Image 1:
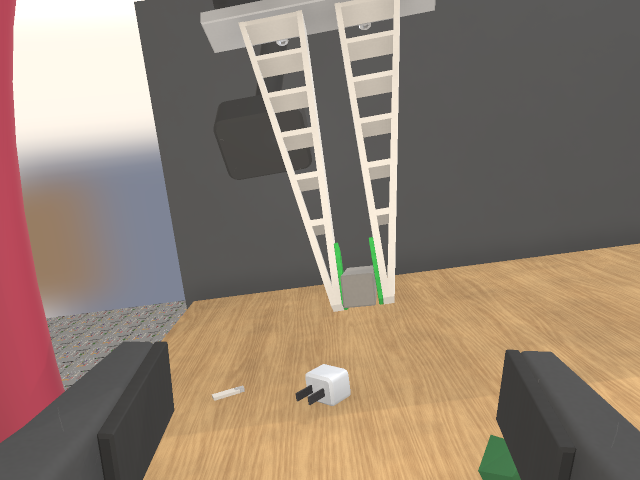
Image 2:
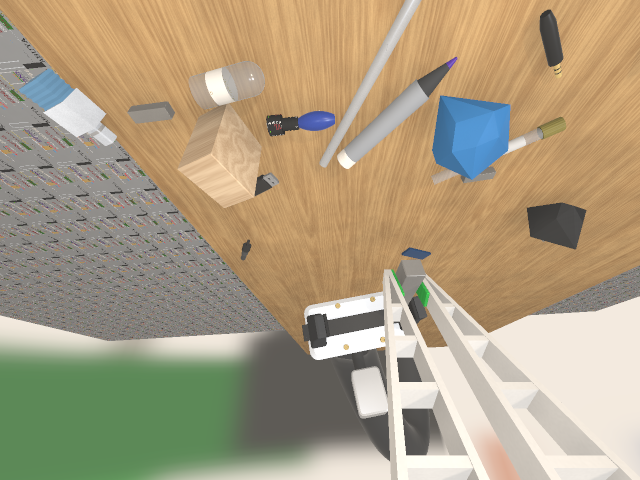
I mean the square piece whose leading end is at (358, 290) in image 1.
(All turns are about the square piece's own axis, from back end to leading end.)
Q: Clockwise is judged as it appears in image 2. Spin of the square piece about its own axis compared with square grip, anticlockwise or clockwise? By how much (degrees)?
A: 3 deg anticlockwise
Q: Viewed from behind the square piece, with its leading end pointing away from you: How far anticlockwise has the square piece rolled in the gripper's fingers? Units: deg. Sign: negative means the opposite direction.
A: +3
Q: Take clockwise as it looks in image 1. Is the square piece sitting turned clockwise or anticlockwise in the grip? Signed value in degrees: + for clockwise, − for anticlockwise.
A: +3
